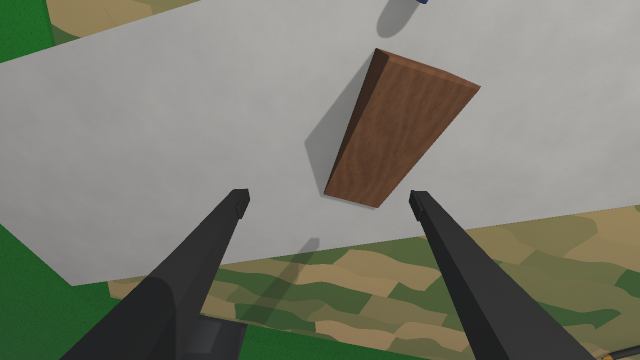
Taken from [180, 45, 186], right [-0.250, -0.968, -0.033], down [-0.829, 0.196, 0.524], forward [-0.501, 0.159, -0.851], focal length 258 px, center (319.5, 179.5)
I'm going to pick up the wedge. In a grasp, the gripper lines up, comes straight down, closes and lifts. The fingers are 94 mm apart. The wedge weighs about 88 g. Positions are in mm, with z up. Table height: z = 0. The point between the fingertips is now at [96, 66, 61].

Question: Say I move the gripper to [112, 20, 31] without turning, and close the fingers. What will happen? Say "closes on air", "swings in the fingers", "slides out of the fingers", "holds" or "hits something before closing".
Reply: slides out of the fingers

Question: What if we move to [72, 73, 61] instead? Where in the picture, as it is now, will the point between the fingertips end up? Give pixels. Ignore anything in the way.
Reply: [326, 226]

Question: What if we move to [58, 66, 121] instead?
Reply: [346, 333]

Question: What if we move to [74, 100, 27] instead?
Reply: [291, 200]

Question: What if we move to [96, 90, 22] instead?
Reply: [297, 170]

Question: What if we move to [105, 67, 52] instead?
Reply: [322, 173]

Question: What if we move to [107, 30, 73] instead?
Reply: [393, 177]

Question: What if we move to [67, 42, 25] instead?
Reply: [369, 192]
